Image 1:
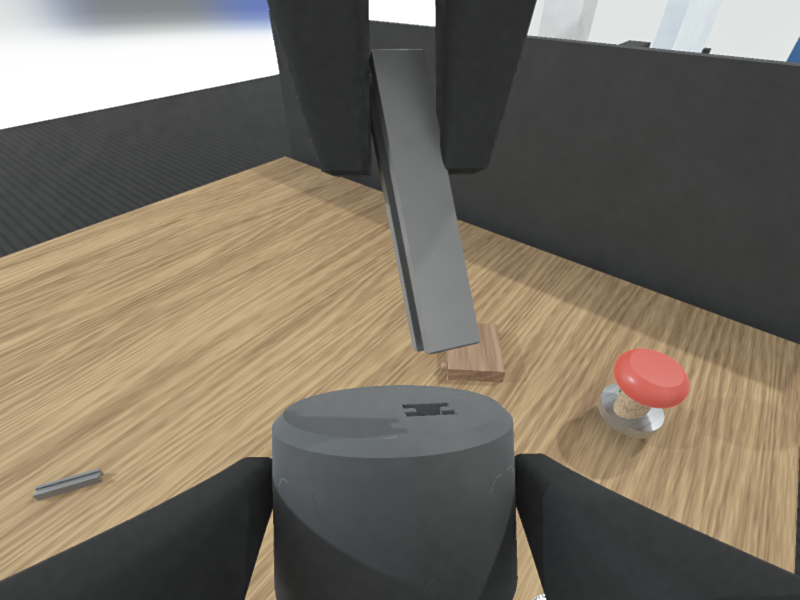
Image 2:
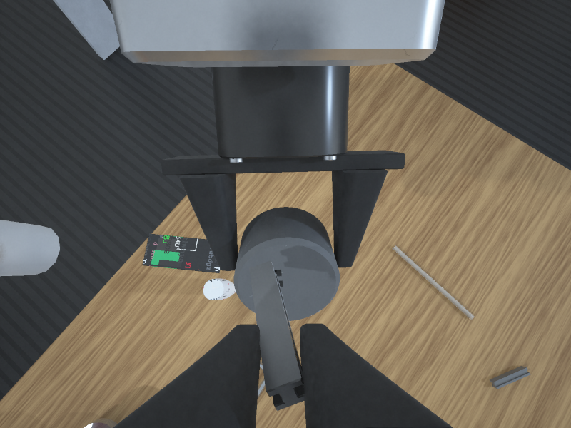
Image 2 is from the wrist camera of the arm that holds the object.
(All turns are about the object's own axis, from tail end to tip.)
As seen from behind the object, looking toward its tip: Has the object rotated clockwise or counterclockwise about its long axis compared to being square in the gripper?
Counterclockwise
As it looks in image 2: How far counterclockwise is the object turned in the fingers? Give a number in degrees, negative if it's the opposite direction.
16
